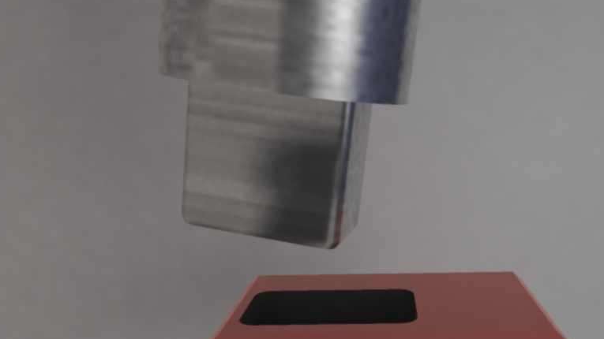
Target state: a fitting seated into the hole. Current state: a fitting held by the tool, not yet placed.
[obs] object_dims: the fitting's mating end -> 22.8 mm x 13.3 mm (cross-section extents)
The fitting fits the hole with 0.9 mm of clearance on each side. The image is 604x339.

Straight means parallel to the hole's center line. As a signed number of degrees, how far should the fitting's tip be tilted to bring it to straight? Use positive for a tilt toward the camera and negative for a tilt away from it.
+4°

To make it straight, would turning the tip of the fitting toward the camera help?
Yes

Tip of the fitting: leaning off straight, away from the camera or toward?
Away

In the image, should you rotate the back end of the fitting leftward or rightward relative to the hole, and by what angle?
Leftward, 8°

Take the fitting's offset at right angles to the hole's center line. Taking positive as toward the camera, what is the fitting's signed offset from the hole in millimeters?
-2 mm

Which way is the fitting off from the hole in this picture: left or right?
left
